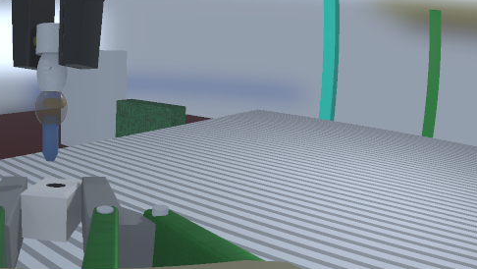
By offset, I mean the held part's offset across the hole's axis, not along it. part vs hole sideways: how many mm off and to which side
2.2 mm, left
